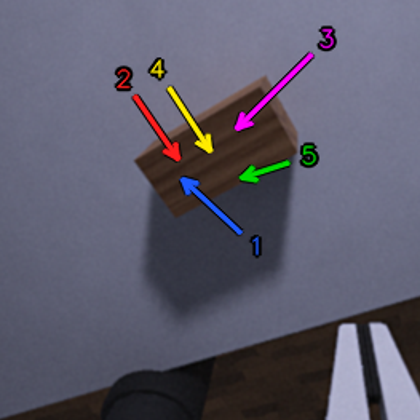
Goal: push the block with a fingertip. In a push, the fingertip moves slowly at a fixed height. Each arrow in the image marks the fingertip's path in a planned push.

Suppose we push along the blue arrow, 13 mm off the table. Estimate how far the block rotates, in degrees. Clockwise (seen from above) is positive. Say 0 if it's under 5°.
15
